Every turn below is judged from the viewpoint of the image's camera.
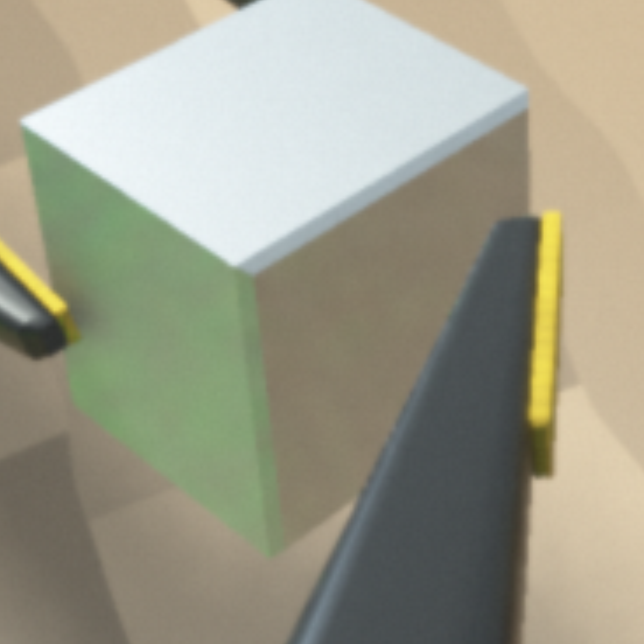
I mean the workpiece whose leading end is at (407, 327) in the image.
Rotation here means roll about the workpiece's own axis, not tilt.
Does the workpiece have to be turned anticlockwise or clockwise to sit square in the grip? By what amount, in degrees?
12 degrees anticlockwise
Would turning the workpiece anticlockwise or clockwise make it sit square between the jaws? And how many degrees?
12 degrees anticlockwise
